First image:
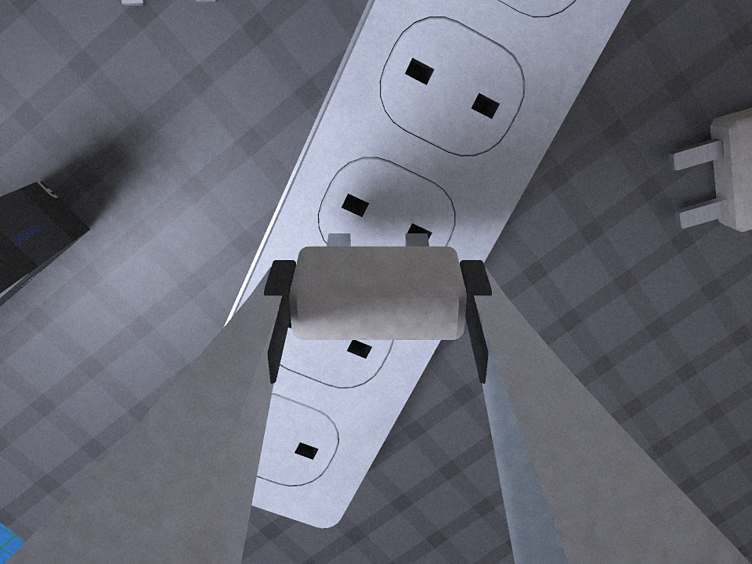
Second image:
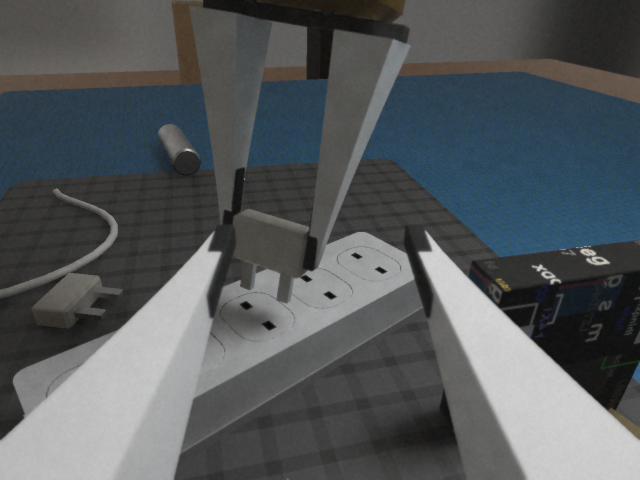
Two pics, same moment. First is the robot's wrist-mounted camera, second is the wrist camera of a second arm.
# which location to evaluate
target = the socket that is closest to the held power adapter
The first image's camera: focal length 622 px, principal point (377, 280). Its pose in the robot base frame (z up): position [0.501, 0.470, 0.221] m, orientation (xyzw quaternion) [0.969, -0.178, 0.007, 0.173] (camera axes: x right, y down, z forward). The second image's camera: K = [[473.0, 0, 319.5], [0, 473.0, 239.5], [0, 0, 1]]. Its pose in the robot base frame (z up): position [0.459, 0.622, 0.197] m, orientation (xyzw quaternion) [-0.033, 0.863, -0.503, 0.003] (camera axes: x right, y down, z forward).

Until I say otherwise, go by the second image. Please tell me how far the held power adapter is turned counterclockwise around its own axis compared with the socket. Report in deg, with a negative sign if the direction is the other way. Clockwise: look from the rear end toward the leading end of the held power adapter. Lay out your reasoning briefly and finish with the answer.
Across its leading end, its midline runs from (241, 286) to (288, 303)
Matched to the socket, that would run from (250, 282) to (280, 307)
So it's rolled about 26° counterclockwise
So: 26
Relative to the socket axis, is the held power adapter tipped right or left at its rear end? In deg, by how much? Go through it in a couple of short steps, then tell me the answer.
Leading end at (264, 294)
30 mm back along its center line: (272, 242)
If it were straight, that would be at (263, 245)
The difference has a component of 9.2 px right
At about 2.0 px/mm, that's 9.2 / 2.0 = 4.6 mm
Its rear end leans asin(4.6 / 30) = 9° that way, so its leading end points left
So: 9° right
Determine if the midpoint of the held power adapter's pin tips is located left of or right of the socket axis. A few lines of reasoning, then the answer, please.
Leading end at (264, 294), socket at (257, 315)
Gap along the axis ≈ 13.8 mm
Pushed straight in, it lands at (265, 315)
Its miss has a component of 8.3 px right
Scale that way ≈ 1.85 px/mm
Offset = 8.3 / 1.85 = 4.5 mm
So: Right
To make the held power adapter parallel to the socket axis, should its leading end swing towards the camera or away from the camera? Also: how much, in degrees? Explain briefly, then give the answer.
If it were straight, the held power adapter would be seen about 54° from end-on
It's seen about 61° from end-on
Its rear end leans 61 - 54 = 7° away from the camera, so its leading end points towards the camera
So: 7° away
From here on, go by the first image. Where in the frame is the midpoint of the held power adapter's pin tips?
(377, 239)
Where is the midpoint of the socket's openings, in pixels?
(387, 220)
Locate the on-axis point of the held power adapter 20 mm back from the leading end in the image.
(377, 272)
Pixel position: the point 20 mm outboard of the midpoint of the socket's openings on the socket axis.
(393, 237)
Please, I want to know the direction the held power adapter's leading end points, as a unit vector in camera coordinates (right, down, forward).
[0.00, -0.49, 0.87]
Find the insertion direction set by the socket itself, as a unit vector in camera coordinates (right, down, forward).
[-0.07, -0.33, 0.94]
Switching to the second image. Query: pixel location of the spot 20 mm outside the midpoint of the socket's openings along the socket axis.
(255, 284)
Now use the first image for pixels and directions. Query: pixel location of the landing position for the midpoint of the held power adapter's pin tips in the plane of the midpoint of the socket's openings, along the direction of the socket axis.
(374, 227)
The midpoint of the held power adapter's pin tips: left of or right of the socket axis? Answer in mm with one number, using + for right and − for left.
-4.0
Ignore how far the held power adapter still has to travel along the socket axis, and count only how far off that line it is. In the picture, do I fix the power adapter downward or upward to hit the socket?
Fix it upward in the picture.
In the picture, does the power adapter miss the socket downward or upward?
It misses downward in the picture.
